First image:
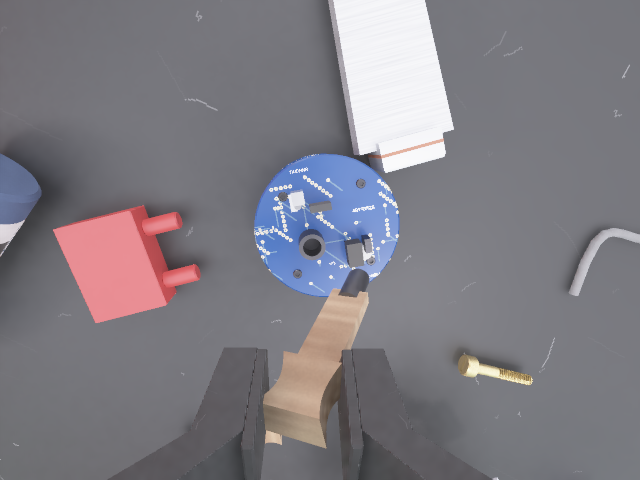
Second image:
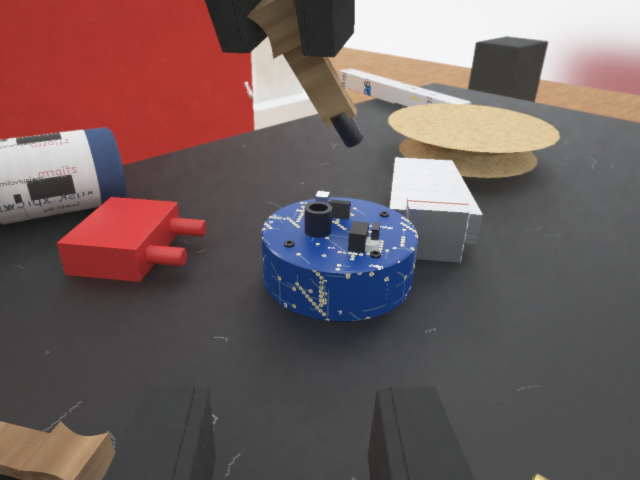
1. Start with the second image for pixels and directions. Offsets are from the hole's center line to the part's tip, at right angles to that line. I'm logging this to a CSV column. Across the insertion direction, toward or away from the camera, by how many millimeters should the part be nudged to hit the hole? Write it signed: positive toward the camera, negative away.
-6.7
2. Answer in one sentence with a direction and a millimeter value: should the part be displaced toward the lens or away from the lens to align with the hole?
It should be displaced 6.7 mm away from the lens.
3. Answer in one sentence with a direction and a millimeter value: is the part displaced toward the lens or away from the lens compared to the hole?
It is displaced 6.7 mm toward the lens.
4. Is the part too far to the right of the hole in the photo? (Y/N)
Y
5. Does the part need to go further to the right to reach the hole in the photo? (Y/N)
N
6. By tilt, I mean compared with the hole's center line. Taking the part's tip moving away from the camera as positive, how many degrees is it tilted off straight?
10°
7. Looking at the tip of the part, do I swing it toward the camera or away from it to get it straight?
Toward
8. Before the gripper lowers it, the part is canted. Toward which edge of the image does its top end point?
Left
